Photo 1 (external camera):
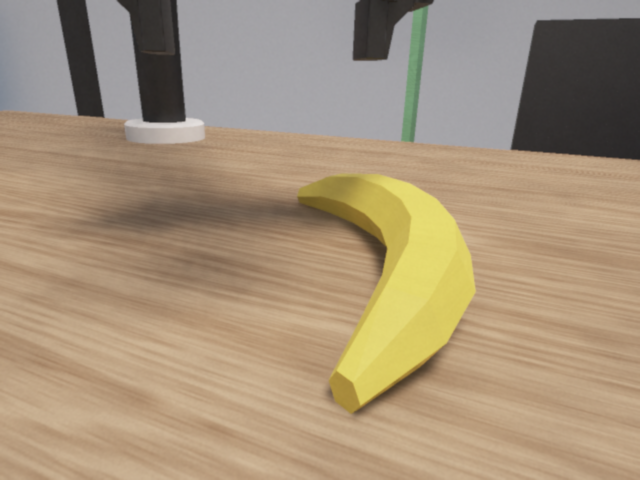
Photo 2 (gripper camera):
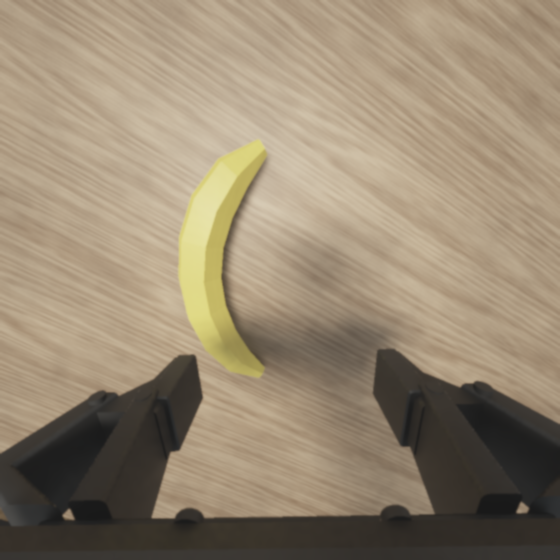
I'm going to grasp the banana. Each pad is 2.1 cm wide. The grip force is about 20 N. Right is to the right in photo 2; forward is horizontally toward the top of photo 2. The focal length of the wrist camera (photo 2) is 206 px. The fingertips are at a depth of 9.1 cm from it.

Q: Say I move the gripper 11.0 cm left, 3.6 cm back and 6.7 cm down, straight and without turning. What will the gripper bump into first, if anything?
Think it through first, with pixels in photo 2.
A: Path of the gripper's tip: (286, 374) to (147, 351)
Height above the table: 8.1 cm to 1.4 cm
After 11.1 cm, a finger hits the banana at (211, 339).
Answer: The banana

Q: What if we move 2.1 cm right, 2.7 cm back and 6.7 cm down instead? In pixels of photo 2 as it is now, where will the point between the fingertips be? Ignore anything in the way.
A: (310, 342)

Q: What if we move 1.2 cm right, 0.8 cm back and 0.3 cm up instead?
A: (313, 394)

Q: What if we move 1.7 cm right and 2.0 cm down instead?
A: (318, 348)

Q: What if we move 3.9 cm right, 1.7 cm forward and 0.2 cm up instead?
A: (382, 345)
